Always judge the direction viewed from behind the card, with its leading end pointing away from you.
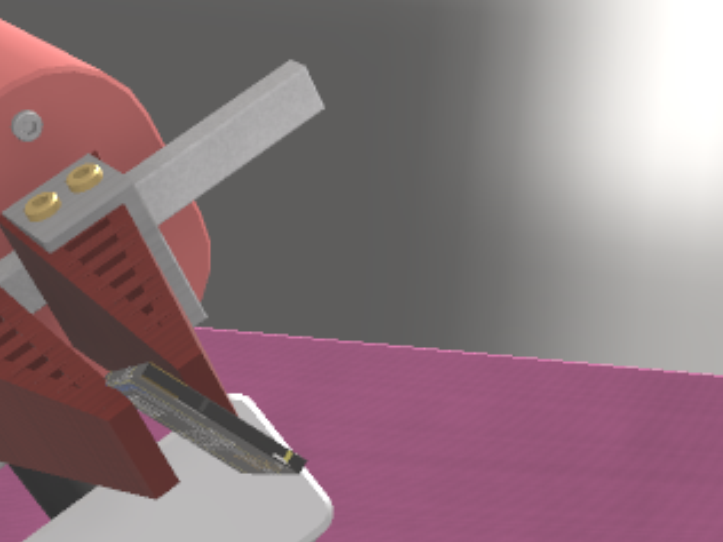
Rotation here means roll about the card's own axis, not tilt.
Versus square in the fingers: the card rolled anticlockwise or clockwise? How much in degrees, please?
clockwise, 22°

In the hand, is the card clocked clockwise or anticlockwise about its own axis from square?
clockwise
